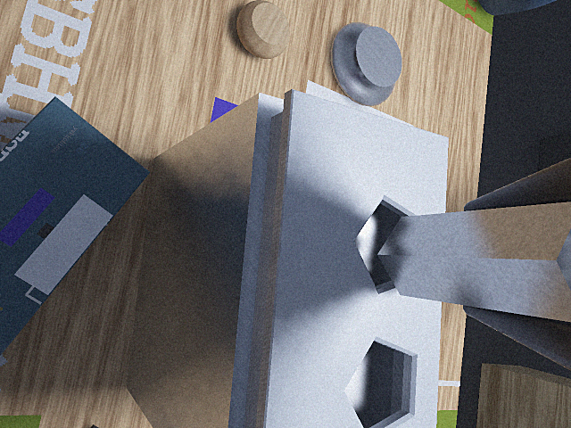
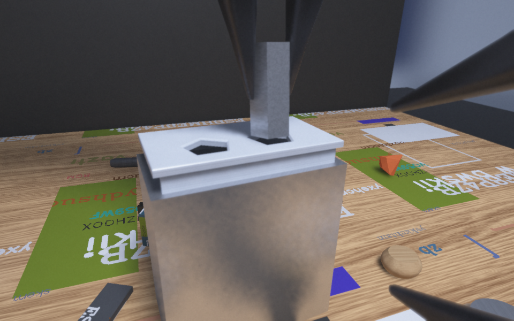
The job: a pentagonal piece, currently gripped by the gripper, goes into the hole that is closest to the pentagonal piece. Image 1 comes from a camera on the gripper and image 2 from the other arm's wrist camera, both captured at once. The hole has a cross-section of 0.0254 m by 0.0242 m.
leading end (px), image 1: (410, 256)
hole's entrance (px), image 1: (393, 245)
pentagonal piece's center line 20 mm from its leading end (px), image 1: (467, 258)
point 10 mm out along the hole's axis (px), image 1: (420, 245)
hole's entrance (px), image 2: (271, 136)
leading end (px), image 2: (270, 134)
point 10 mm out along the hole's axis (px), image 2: (271, 120)
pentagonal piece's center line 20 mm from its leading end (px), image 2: (270, 99)
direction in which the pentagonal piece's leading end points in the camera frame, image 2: [0.02, 0.95, 0.30]
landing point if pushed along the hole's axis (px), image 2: (270, 139)
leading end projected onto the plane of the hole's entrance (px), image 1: (402, 255)
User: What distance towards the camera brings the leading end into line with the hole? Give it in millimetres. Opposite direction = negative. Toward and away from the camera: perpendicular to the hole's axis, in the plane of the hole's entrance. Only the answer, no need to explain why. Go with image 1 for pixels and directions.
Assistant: 3.7
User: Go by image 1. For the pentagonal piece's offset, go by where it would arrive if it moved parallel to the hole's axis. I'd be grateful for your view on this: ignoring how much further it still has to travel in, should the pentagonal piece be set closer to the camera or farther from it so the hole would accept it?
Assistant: closer
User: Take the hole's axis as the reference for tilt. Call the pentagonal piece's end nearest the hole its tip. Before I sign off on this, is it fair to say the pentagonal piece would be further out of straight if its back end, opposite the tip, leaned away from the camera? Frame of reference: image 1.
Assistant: No
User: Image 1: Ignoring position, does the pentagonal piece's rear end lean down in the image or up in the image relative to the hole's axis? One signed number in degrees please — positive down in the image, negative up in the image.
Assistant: -0.7
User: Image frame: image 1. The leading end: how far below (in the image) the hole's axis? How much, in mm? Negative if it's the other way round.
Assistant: 2.9
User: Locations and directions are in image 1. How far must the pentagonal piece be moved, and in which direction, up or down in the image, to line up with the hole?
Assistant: 2.9 mm up
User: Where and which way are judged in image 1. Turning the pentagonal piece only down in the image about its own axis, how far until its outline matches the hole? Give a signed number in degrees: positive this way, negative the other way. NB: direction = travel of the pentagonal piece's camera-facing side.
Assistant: -2.5
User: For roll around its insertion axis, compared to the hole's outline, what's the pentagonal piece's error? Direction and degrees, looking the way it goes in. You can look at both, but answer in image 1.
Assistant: Counterclockwise 2.5°
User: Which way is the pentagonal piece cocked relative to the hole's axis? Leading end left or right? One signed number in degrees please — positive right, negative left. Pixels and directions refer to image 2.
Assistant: 2.3
